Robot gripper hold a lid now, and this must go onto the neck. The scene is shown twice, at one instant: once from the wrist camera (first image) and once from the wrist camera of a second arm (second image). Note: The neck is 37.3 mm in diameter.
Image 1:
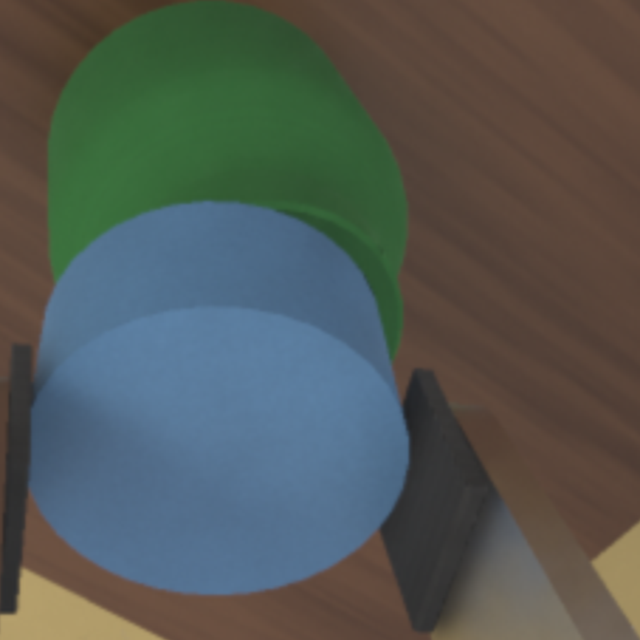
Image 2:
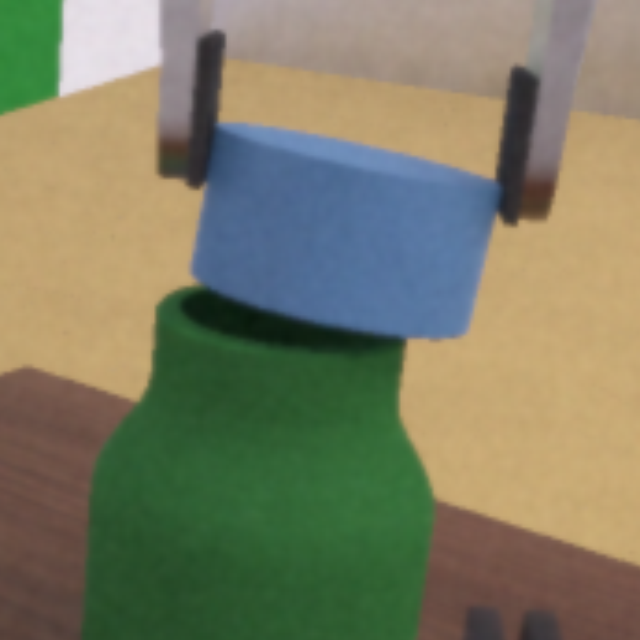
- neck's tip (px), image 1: (258,338)
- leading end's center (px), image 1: (209,348)
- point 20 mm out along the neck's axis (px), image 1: (287,431)
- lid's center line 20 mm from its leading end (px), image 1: (212,457)
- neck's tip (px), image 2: (282,314)
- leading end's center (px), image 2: (329,300)
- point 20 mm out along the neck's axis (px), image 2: (296,178)
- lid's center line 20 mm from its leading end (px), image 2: (358,163)
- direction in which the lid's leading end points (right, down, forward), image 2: [-0.21, 0.93, 0.31]
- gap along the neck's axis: 2.9 mm
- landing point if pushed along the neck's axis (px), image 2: (327,319)
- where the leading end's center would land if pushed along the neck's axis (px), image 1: (206,335)
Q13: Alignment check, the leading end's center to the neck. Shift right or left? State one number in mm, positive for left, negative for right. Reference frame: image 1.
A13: -6.2
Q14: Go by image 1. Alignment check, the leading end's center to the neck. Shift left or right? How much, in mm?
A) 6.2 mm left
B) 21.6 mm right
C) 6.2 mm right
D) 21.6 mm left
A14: C
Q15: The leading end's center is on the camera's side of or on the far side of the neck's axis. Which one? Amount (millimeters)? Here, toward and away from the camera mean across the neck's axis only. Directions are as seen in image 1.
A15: camera's side, 2.4 mm
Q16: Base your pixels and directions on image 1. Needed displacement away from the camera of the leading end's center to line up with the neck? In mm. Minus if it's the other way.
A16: 2.4
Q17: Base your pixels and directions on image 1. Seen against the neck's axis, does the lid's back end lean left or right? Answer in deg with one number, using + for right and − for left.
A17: -7.1
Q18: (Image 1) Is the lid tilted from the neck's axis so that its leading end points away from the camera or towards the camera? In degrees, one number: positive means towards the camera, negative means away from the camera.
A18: 3.2
